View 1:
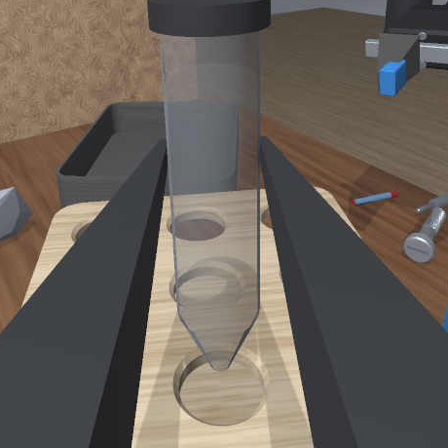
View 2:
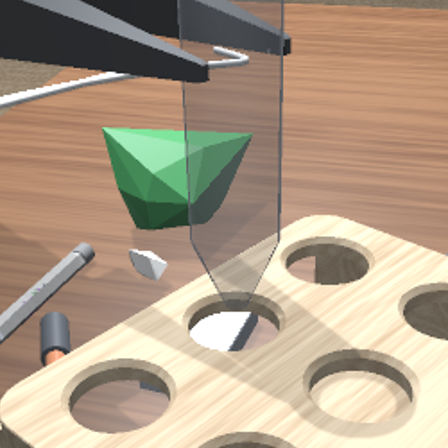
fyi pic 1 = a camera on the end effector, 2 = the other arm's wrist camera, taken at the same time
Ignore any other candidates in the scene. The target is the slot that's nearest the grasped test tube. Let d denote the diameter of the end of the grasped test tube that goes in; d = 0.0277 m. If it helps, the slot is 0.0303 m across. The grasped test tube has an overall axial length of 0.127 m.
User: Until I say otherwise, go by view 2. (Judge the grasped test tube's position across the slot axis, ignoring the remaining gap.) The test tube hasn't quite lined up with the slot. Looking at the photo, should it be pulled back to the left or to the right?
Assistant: It should be pulled back to the left.

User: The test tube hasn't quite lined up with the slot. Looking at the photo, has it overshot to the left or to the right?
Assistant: It has overshot to the right.

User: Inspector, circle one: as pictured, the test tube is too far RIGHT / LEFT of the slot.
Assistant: Right

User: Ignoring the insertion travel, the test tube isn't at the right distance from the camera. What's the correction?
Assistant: Move it farther from the camera.
